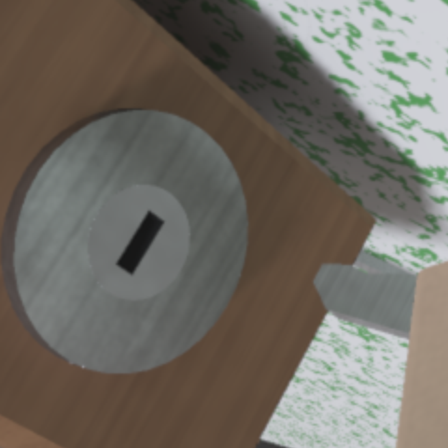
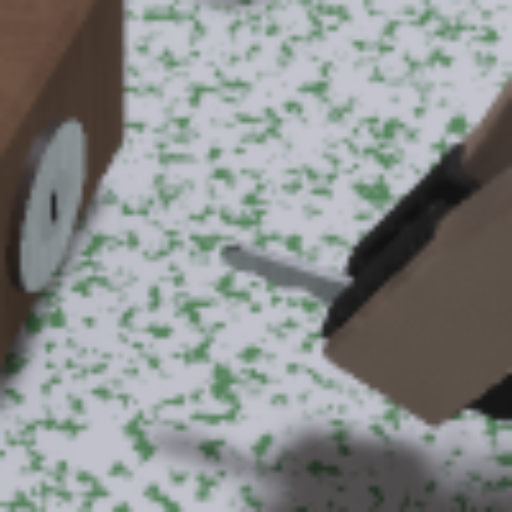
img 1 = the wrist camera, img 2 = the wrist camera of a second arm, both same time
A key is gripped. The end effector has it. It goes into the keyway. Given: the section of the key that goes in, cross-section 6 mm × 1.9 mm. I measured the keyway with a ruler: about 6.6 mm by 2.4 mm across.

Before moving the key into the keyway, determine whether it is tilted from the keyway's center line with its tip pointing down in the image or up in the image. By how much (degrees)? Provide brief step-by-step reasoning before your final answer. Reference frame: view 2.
Tip at (224, 254)
10 mm back along its center line: (286, 274)
If it were straight, that would be at (288, 270)
The difference has a component of 4.7 px down in the image
At about 6.73 px/mm, that's 4.7 / 6.73 = 0.7 mm
Its rear end leans asin(0.7 / 10) = 4° that way, so its tip points up in the image
=> 4° up

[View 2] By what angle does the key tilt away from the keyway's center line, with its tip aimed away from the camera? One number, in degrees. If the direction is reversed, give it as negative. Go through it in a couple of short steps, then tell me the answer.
If it were straight, the key would be seen about 79° from end-on
It's seen about 75° from end-on
Its rear end leans 79 - 75 = 4° towards the camera, so its tip points away from the camera
=> 4

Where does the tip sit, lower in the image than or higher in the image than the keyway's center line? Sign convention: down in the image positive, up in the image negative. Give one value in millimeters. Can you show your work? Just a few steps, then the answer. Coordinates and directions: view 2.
Tip at (224, 254), keyway at (54, 206)
Gap along the axis ≈ 27.5 mm
Pushed straight in, it lands at (53, 211)
Its miss has a component of 4.6 px down in the image
Scale that way ≈ 6.45 px/mm
Offset = 4.6 / 6.45 = 0.7 mm
=> 0.7
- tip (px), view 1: (323, 277)
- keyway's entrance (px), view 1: (140, 242)
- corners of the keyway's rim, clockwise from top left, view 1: (148, 209), (165, 221), (132, 275), (115, 264)
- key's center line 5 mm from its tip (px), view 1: (364, 289)
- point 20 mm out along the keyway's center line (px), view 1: (264, 271)
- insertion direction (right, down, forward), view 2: [-0.91, -0.23, 0.33]
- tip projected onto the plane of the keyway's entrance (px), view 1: (145, 237)

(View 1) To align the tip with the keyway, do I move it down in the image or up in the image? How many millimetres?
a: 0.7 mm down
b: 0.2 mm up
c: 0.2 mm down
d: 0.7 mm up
a
